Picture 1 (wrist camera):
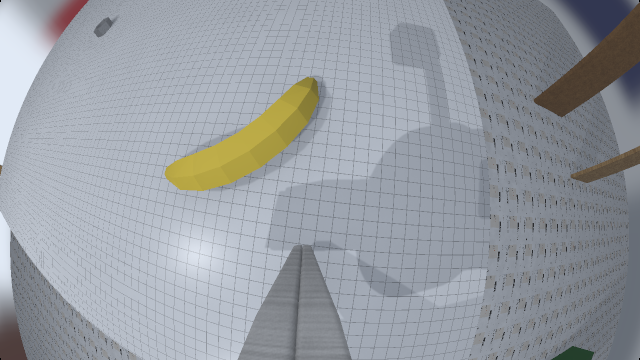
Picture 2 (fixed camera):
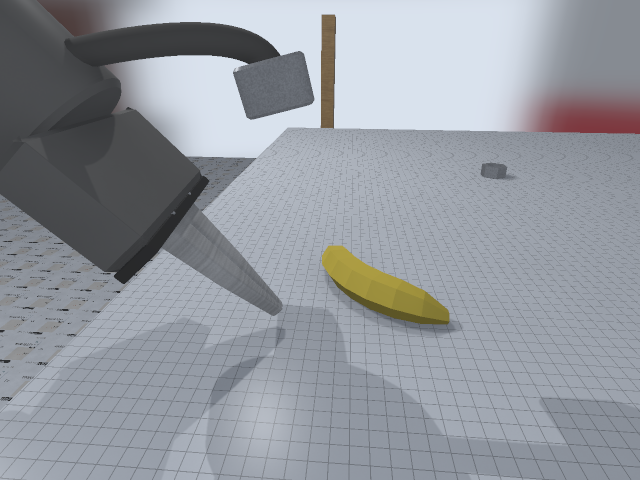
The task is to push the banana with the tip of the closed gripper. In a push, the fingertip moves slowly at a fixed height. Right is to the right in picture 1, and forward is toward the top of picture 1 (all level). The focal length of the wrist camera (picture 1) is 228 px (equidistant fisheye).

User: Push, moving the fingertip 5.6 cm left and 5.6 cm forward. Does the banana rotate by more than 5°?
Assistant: Yes

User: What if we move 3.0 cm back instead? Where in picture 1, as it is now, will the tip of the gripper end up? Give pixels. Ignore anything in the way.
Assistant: (303, 300)

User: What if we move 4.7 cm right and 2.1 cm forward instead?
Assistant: (385, 210)

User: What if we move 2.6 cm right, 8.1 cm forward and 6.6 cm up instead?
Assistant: (361, 33)

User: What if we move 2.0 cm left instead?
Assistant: (266, 247)
